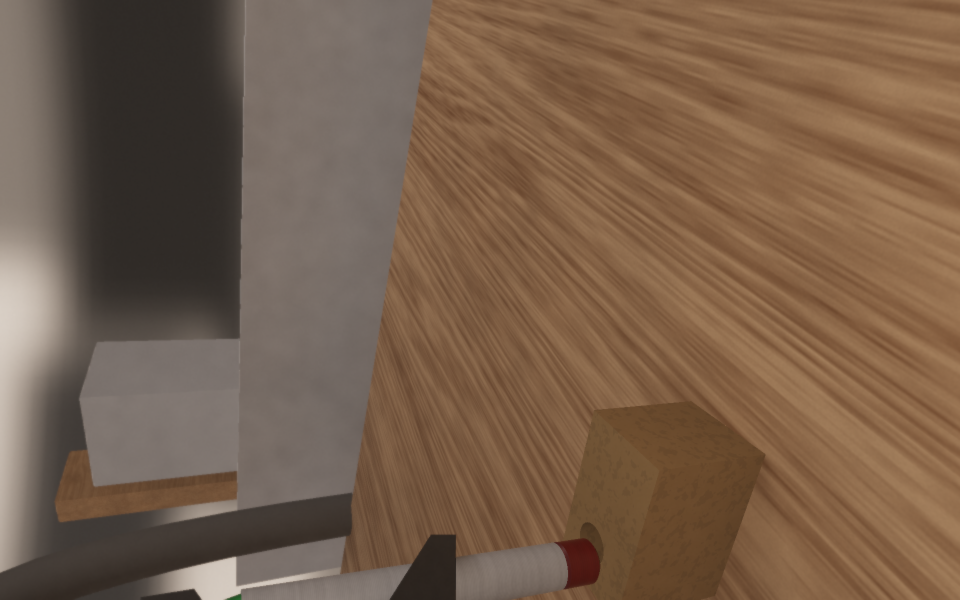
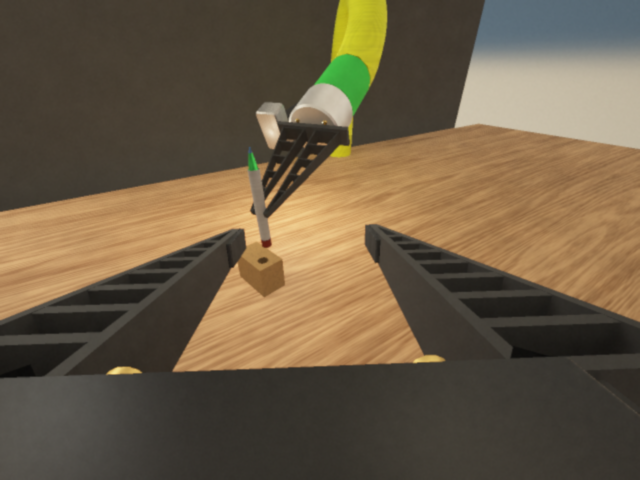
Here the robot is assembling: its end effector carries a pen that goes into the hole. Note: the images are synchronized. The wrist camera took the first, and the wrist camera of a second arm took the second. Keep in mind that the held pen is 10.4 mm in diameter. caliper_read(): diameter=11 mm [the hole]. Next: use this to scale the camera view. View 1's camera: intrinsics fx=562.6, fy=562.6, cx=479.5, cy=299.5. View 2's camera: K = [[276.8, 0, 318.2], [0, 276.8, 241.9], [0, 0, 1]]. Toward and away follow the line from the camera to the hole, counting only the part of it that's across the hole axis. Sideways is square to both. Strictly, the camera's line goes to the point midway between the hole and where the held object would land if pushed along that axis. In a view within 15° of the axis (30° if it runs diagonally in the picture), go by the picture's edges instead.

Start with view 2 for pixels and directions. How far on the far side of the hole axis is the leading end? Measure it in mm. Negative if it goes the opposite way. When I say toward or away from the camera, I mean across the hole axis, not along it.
11
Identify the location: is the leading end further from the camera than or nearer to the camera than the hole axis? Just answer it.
further
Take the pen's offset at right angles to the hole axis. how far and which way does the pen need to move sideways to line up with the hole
6 mm left
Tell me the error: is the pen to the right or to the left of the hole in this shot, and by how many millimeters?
To the right, 6 millimeters
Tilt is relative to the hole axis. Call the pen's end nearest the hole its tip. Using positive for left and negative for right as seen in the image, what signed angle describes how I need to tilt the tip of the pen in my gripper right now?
2°
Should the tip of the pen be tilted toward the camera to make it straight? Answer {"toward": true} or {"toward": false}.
{"toward": false}
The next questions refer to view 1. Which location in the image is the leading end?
(590, 560)
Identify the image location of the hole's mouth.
(591, 543)
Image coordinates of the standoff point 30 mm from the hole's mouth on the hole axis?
(491, 564)
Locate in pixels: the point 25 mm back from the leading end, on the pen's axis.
(498, 575)
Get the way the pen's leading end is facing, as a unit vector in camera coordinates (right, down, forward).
[0.91, 0.05, 0.41]
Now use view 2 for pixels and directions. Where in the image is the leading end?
(267, 245)
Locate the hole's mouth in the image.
(262, 260)
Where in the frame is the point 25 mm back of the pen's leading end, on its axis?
(263, 224)
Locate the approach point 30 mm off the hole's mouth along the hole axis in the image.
(259, 234)
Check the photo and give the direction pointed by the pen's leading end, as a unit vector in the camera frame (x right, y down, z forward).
[0.05, 0.85, 0.53]
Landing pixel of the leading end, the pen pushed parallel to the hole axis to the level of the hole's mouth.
(268, 253)
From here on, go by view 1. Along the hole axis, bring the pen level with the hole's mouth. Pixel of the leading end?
(620, 553)
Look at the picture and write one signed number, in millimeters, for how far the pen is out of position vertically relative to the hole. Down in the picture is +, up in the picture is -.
+4 mm
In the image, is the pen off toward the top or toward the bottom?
Bottom
